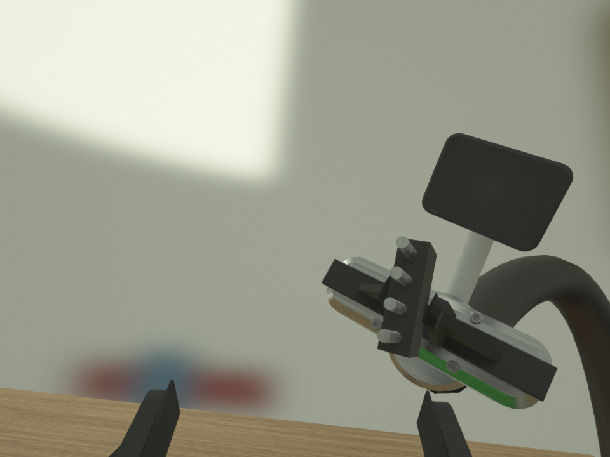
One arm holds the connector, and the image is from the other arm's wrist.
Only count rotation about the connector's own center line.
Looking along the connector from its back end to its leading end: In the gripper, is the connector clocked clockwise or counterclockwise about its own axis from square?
clockwise
